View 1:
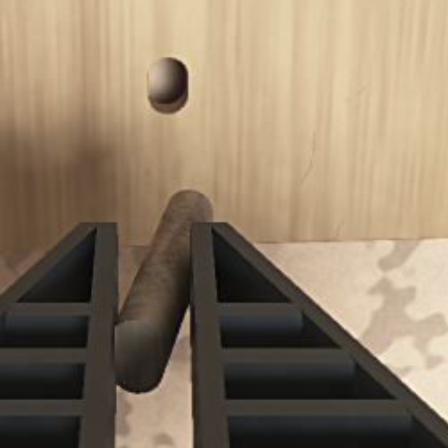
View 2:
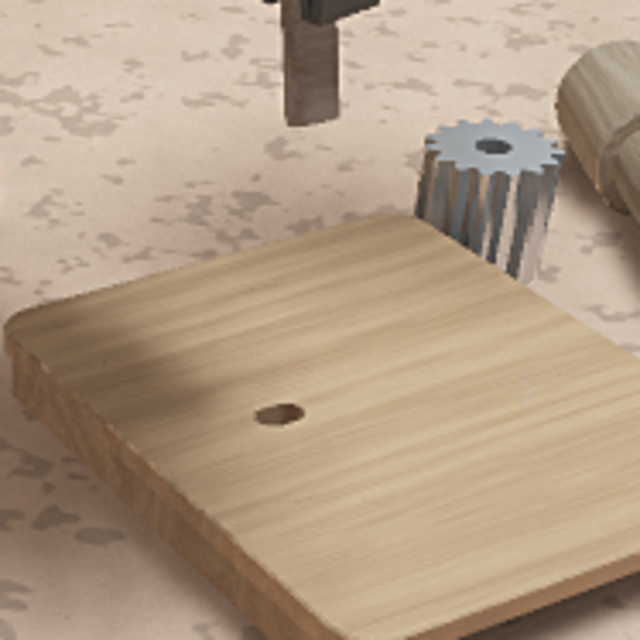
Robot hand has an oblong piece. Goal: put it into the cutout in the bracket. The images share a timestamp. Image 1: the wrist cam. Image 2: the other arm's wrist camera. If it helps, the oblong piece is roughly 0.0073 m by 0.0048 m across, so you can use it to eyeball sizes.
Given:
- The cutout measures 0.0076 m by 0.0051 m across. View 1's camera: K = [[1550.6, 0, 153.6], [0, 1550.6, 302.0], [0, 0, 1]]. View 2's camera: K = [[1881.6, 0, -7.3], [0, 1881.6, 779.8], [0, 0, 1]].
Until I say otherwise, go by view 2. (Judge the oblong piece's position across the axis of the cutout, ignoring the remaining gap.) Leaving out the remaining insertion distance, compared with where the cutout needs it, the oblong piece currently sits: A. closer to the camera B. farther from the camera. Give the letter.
B
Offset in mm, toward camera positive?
-1 mm
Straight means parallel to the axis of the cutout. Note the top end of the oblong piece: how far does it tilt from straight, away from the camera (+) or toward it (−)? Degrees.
12°
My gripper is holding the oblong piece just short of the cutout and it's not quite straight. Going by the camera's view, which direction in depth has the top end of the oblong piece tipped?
Away from the camera
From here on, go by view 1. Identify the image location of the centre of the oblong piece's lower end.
[189, 222]
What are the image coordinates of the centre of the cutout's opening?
[168, 86]
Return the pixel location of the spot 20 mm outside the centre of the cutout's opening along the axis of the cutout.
[180, 145]
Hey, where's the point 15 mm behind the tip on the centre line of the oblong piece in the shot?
[164, 287]
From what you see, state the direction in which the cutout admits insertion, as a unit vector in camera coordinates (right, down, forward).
[-0.06, -0.47, 0.88]
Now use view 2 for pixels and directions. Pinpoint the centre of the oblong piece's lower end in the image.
[312, 120]
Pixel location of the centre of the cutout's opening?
[280, 414]
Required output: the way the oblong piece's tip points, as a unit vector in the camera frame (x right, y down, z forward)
[0.12, 0.86, 0.49]
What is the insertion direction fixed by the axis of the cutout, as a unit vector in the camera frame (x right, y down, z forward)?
[0.00, 0.74, 0.67]
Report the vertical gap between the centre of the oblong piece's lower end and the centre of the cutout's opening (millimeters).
42
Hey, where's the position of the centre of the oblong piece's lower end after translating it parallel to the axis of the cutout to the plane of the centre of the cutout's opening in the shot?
[279, 410]
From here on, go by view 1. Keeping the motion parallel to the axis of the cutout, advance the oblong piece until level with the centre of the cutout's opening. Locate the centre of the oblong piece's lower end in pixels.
[161, 82]
